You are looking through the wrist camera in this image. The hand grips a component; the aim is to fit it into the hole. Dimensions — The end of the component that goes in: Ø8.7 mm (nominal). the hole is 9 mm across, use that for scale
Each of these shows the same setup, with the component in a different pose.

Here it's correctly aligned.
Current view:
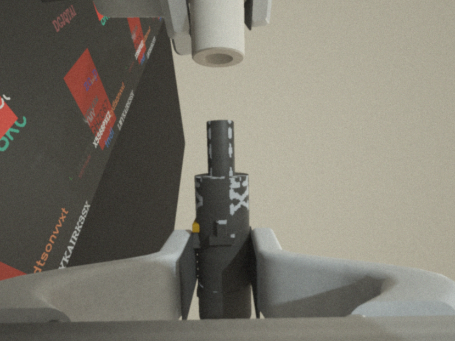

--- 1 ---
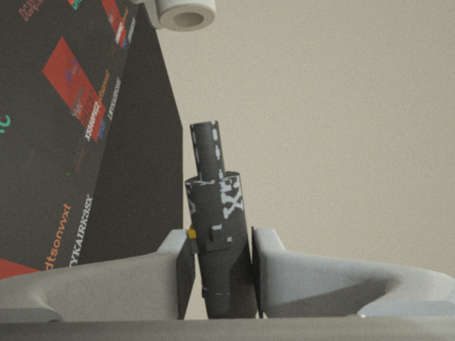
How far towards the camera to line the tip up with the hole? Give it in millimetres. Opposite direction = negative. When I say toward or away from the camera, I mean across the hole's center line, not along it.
0
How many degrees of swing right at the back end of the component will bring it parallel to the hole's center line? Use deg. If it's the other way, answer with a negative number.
0

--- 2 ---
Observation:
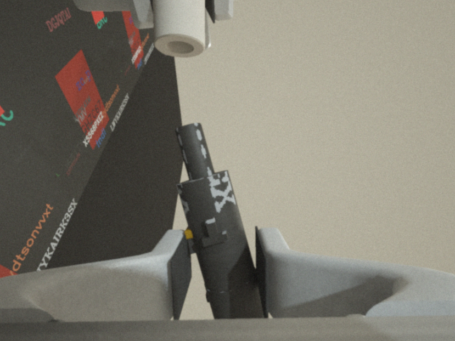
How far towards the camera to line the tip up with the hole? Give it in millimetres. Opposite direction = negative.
-2
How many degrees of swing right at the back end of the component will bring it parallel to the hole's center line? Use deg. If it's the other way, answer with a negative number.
-15

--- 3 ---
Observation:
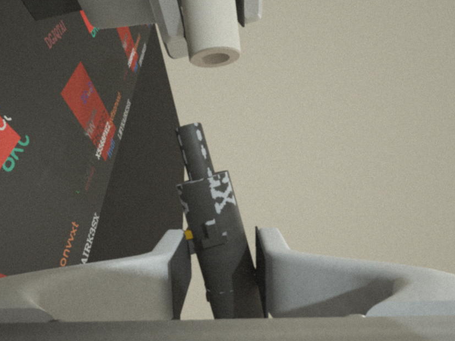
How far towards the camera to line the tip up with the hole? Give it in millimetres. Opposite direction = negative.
1
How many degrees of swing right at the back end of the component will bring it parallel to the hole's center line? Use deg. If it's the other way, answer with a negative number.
-8

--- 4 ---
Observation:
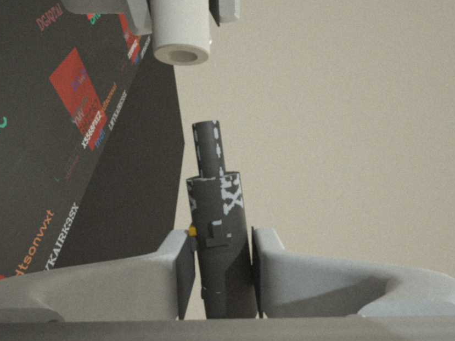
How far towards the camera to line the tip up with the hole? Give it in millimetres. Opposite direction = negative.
3
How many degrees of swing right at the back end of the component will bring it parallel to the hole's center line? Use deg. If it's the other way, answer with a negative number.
-6

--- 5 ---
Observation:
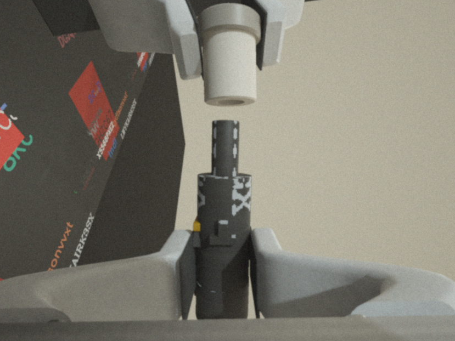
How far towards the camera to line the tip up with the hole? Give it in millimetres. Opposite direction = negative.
0
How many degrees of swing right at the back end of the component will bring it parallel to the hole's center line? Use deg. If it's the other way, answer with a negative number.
3

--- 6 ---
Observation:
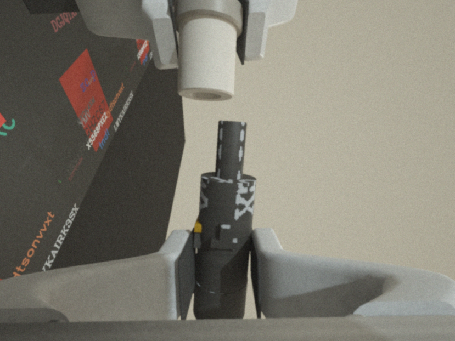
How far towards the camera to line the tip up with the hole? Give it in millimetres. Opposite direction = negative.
2
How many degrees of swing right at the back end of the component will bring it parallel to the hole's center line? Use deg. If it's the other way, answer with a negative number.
1

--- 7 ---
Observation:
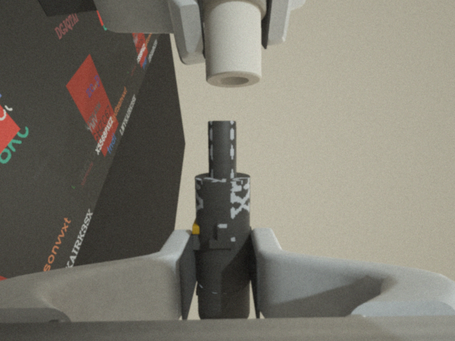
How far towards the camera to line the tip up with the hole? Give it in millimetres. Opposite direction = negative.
1
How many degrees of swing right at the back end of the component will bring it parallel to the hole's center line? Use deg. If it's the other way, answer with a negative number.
1
